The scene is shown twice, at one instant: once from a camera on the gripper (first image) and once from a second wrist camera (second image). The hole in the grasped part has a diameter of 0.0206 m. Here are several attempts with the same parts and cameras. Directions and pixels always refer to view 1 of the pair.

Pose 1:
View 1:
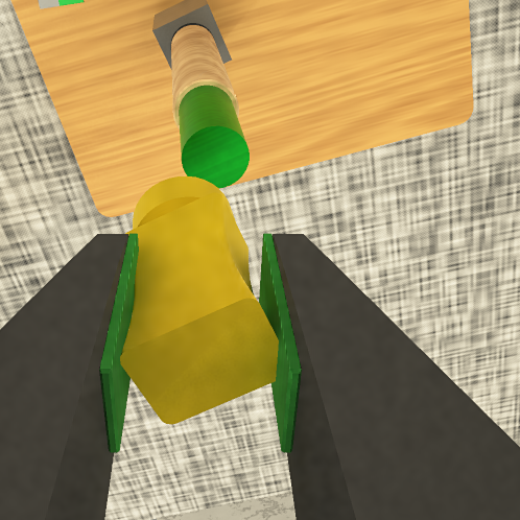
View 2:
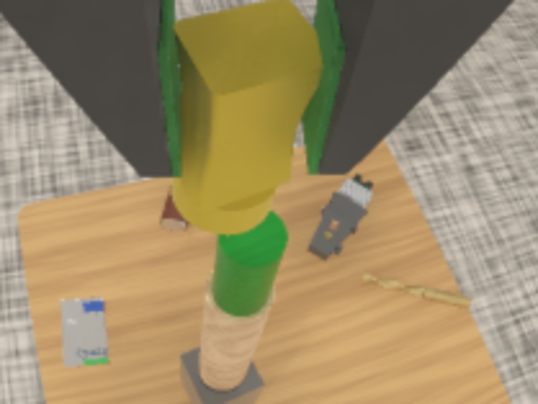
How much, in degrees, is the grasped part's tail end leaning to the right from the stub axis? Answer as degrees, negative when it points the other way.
+4

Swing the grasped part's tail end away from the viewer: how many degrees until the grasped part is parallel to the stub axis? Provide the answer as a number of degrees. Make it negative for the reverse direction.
0
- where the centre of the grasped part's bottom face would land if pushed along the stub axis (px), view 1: (180, 169)

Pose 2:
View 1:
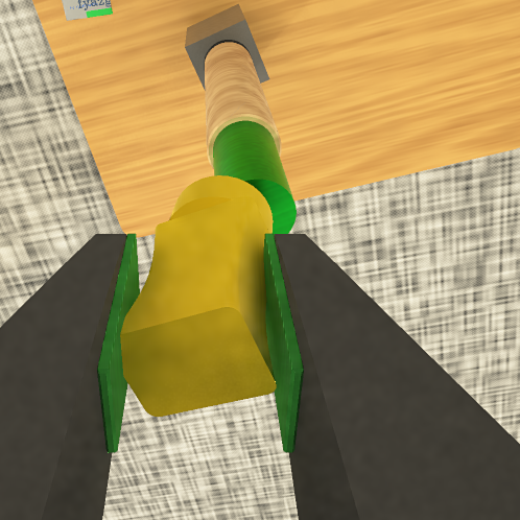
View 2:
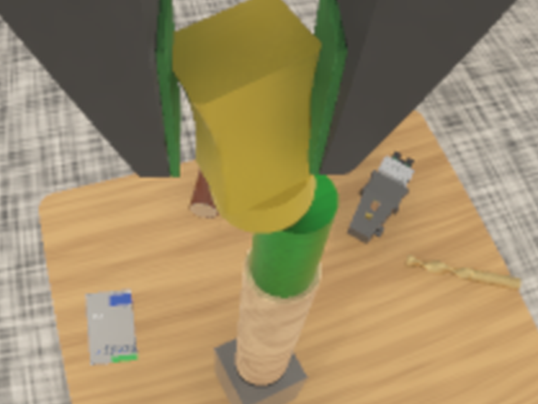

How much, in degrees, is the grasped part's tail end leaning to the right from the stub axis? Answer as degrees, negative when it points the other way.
-8

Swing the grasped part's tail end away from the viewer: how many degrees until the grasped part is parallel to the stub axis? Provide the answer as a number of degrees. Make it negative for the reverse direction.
+1
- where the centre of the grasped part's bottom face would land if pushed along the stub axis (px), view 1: (222, 212)
